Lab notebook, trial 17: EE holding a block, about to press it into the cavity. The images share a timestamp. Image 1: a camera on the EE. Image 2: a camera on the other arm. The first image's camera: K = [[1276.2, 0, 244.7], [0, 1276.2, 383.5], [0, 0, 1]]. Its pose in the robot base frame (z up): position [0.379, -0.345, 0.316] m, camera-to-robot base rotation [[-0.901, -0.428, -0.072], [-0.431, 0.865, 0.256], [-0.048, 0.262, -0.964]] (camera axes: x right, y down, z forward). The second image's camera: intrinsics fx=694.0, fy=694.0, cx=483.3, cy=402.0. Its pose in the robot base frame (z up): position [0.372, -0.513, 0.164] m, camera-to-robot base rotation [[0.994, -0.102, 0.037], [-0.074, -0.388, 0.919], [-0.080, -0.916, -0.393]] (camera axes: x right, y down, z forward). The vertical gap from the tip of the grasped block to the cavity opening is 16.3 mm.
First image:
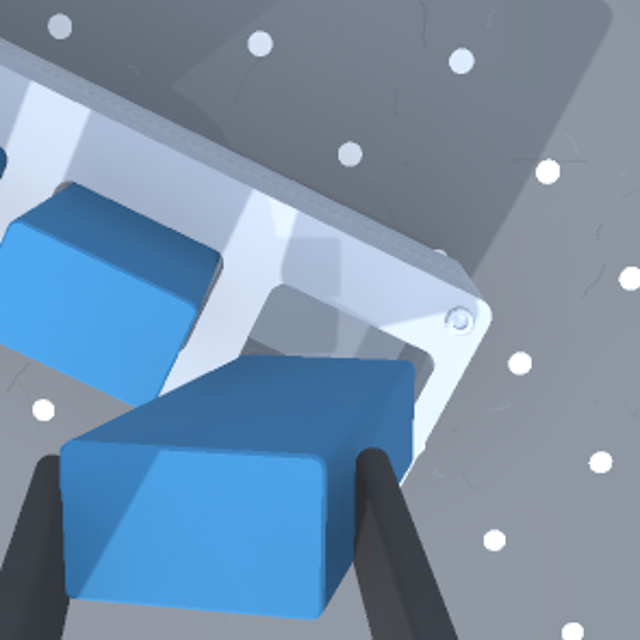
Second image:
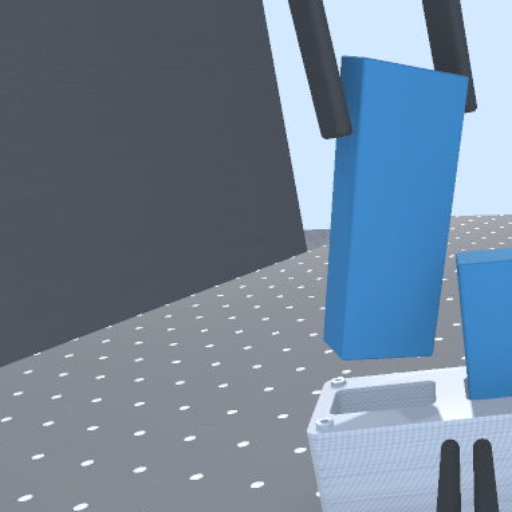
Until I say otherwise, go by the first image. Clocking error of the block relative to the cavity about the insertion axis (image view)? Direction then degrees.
CCW 26 deg
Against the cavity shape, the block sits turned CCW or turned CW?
CCW
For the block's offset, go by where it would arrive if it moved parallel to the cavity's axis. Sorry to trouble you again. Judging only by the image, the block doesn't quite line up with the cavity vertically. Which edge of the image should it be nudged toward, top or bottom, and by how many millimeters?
Top, 3.6 mm
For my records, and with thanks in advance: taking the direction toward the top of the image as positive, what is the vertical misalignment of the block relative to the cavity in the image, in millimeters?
-3.6 mm
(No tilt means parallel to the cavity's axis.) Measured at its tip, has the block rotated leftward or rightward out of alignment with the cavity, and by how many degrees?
Rightward, 11°
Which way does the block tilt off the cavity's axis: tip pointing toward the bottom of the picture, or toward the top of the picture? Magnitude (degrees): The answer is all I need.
Down, 6°
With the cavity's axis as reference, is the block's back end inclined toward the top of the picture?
Yes
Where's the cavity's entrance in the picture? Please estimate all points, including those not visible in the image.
(332, 369)
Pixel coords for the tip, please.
(324, 410)
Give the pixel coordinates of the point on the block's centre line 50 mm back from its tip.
(261, 466)
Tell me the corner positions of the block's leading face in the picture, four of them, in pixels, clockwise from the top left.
(241, 356), (413, 362), (410, 465), (240, 455)
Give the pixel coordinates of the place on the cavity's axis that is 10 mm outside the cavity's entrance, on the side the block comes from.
(333, 382)
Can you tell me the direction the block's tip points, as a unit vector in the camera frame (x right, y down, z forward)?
[0.25, -0.14, 0.96]
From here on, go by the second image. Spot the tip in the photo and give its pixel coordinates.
(378, 348)
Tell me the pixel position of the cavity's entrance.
(384, 396)
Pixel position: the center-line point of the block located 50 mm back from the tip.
(393, 196)
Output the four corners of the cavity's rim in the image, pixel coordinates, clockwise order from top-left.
(336, 390), (435, 379), (436, 404), (328, 415)
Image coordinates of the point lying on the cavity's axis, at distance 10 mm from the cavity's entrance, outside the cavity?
(380, 369)
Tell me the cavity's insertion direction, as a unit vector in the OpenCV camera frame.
[0.08, 0.92, 0.39]
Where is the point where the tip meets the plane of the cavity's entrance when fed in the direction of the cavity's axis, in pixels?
(384, 392)
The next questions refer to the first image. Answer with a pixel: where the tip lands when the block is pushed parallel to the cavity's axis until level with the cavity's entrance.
(323, 387)
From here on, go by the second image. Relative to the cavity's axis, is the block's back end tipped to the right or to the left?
Right
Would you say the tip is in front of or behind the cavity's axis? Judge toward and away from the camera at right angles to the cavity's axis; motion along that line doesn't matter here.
Behind
